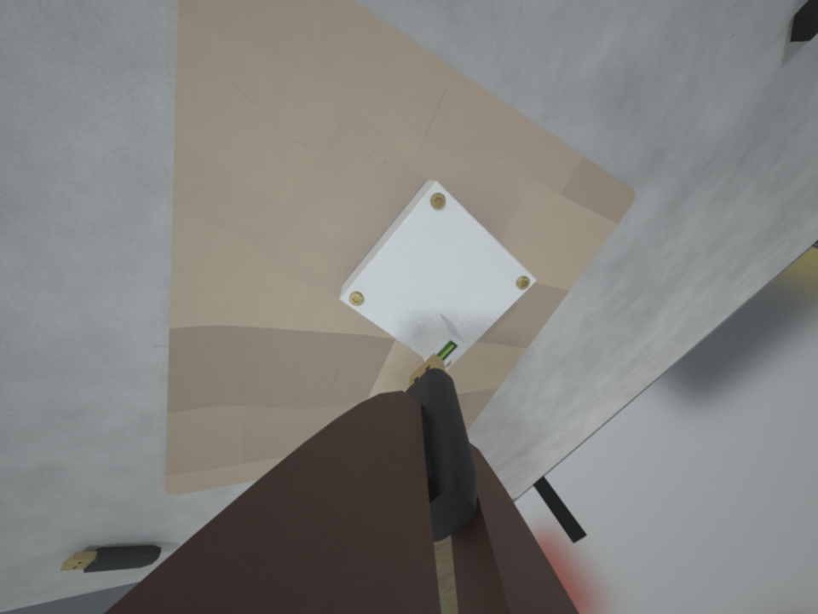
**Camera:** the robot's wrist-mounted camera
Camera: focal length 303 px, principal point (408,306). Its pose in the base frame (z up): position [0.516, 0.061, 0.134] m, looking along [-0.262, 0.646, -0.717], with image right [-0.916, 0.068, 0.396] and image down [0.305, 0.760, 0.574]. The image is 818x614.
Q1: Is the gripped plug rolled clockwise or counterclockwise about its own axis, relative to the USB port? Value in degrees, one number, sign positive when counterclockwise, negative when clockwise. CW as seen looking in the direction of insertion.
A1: -1.2
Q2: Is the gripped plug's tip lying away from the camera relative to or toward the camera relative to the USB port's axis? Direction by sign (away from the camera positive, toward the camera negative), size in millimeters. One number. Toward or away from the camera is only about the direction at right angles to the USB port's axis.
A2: -17
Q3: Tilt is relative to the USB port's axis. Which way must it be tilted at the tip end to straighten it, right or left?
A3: left
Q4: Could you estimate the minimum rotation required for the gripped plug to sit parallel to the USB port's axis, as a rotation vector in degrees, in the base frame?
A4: [-7, -6, 0]
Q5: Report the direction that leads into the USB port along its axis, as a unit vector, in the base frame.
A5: [-0.24, 0.28, -0.93]
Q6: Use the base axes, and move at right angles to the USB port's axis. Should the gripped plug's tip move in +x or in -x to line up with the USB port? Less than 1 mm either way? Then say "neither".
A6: -x
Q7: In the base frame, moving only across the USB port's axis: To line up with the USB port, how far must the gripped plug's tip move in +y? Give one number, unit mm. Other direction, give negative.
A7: 14
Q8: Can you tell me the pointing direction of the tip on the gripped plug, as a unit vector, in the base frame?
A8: [-0.34, 0.38, -0.86]
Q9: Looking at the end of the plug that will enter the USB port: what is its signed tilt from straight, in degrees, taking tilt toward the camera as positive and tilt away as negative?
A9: -7.8°
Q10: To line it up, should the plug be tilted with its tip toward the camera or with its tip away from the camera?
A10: Tilt it 7.8° with its tip toward the camera.
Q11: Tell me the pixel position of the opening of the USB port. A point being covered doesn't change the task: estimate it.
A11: (444,352)
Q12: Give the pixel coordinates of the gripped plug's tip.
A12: (426,368)
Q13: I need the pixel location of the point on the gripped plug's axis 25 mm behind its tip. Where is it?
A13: (431,419)
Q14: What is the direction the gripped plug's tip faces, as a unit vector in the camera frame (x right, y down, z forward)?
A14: [0.00, -0.31, 0.95]
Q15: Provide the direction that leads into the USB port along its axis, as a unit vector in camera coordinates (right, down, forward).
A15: [-0.13, -0.39, 0.91]
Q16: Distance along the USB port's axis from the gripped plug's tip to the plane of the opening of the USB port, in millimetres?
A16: 29 mm
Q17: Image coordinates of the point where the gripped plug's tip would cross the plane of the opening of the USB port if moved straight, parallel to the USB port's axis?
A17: (413,327)
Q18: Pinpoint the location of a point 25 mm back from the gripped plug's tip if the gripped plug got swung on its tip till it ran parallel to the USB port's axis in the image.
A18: (444,426)
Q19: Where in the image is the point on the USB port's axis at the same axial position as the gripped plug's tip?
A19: (464,397)
